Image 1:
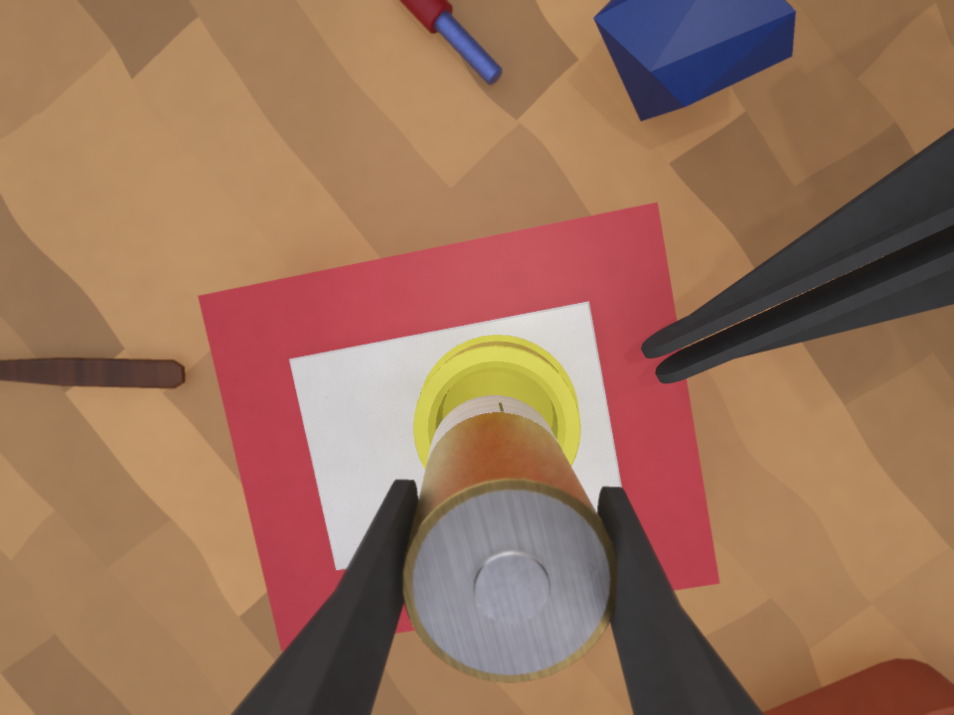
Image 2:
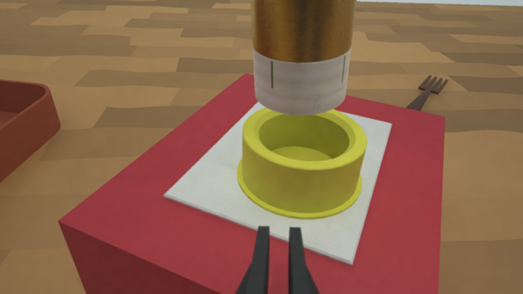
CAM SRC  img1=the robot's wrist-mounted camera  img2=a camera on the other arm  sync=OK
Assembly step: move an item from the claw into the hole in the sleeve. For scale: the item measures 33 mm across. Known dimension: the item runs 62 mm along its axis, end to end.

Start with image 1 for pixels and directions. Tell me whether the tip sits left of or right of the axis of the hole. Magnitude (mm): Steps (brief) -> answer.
Tip at (493, 457), hole at (496, 429)
Gap along the axis ≈ 14.8 mm
Pushed straight in, it lands at (494, 443)
Its miss has a component of 1.4 px left
Scale that way ≈ 3.52 px/mm
Offset = 1.4 / 3.52 = 0.4 mm
Answer: 0.4 mm left

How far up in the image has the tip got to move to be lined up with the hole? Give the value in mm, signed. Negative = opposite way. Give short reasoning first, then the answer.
Tip at (493, 457), hole at (496, 429)
Gap along the axis ≈ 14.8 mm
Pushed straight in, it lands at (494, 443)
Its miss has a component of 13.6 px down in the image
Scale that way ≈ 3.45 px/mm
Offset = 13.6 / 3.45 = 3.9 mm
Answer: 3.9

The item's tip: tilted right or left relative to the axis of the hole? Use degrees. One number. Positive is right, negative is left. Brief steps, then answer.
Tip at (493, 457)
50 mm back along its center line: (506, 549)
If it were straight, that would be at (486, 537)
The difference has a component of 20.2 px right
At about 5.9 px/mm, that's 20.2 / 5.9 = 3.4 mm
Its rear end leans asin(3.4 / 50) = 4° that way, so its tip points left
Answer: -4

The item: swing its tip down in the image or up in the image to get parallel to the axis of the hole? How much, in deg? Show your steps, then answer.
Tip at (493, 457)
50 mm back along its center line: (506, 549)
If it were straight, that would be at (486, 537)
The difference has a component of 11.9 px down in the image
At about 5.68 px/mm, that's 11.9 / 5.68 = 2.1 mm
Its rear end leans asin(2.1 / 50) = 2° that way, so its tip points up in the image
Answer: 2° down
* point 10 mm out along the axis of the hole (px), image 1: (495, 438)
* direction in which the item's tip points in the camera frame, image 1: [-0.01, -0.14, 0.99]
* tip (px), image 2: (299, 92)
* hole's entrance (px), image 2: (304, 130)
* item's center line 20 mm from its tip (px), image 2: (301, 39)
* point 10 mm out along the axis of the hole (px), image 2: (307, 107)
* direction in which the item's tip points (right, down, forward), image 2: [0.04, 0.81, 0.59]
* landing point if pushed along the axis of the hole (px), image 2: (295, 127)

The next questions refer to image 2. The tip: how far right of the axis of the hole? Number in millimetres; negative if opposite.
-3.4

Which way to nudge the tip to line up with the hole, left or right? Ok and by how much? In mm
3.4 mm right
